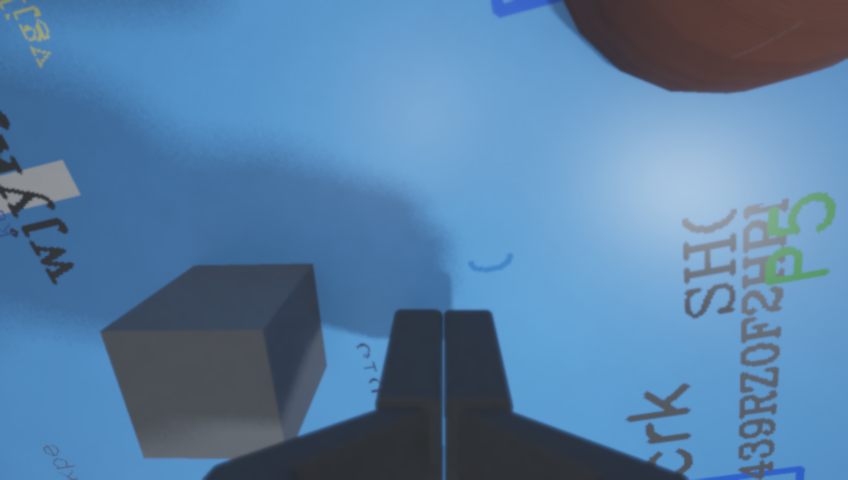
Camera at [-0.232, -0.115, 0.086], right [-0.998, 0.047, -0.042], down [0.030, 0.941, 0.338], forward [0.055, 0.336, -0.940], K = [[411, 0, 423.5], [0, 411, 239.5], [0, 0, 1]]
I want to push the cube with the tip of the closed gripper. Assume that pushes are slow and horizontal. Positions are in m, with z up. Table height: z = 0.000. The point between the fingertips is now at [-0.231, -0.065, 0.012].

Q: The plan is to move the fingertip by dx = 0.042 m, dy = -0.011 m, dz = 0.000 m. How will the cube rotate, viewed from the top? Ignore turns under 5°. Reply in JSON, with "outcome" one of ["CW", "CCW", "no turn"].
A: {"outcome": "CCW"}

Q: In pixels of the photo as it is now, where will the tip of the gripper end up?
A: [236, 302]

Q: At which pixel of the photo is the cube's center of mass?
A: [236, 352]
